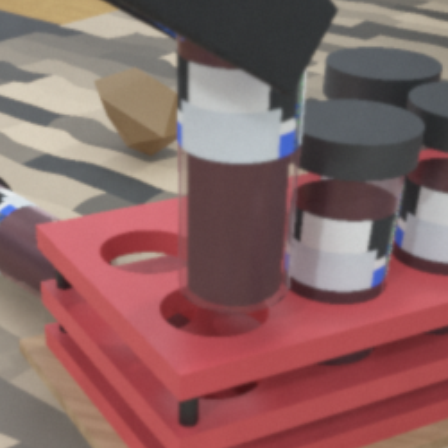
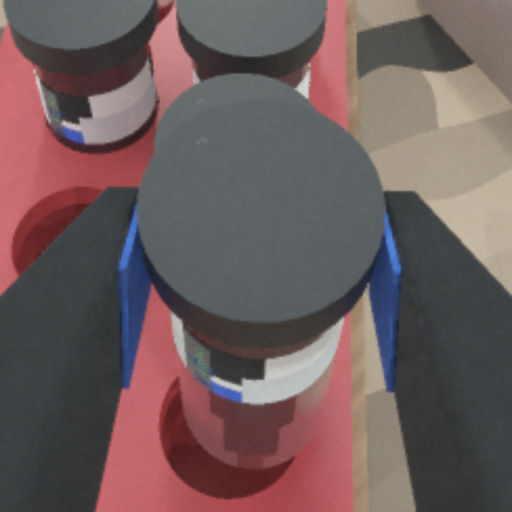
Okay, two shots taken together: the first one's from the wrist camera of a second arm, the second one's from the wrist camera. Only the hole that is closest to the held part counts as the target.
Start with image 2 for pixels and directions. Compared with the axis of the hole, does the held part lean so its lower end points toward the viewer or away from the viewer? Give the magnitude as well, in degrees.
2.2 degrees away
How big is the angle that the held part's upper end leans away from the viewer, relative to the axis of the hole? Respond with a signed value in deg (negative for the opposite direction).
-2.2
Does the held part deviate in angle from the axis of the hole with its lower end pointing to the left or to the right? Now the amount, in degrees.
0.6 degrees left
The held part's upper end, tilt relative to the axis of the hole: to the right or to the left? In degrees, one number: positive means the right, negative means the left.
0.6
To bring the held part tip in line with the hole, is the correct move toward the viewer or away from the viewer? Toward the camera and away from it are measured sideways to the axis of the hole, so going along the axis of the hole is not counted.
Toward
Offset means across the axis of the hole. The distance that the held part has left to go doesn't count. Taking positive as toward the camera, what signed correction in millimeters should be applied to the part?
+2.4 mm
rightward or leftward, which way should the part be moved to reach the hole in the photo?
leftward
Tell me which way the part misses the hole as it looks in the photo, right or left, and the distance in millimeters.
Right, 4.5 millimeters
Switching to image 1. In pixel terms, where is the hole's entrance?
[214, 309]
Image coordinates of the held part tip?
[233, 288]
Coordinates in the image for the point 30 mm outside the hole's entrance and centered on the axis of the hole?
[220, 192]
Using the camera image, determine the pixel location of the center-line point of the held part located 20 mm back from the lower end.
[236, 210]
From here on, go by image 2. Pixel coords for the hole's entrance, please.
[230, 421]
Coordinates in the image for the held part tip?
[253, 394]
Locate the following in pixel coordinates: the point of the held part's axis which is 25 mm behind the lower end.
[255, 344]
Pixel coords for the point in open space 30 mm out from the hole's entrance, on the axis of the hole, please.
[228, 358]
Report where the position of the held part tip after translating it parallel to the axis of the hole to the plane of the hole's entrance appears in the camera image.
[253, 408]
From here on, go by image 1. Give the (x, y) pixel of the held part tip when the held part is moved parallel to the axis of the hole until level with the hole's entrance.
[232, 314]
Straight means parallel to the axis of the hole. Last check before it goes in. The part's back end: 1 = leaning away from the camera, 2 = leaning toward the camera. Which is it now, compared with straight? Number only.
2
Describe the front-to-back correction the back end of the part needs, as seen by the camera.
Leaning away from the camera
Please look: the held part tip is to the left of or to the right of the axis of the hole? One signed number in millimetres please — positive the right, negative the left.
4.5
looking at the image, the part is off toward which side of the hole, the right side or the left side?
the right side
